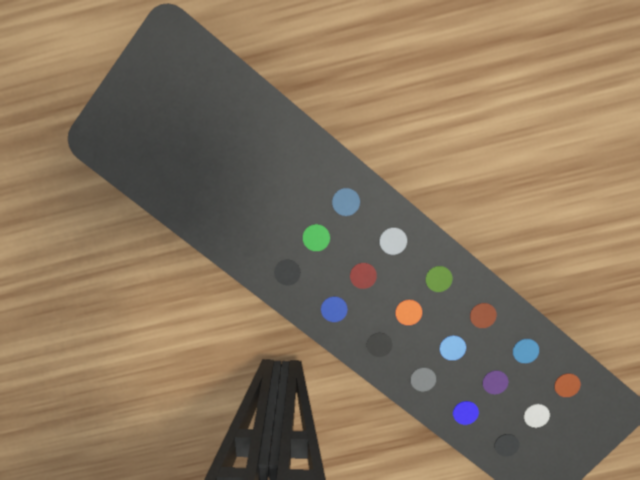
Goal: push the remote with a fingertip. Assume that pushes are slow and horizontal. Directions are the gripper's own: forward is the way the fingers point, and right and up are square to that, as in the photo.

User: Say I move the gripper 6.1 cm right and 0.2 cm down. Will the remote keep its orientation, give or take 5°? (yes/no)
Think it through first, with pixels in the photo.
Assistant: The push goes from (281, 366) to (477, 377).
In the photo, it goes mostly right.
The center of mass is at (370, 275). Projected to the push's height, it's at (368, 271).
The push's line passes below the center of mass.
Pushing right, below the center of mass, turns it counterclockwise.
Answer: no
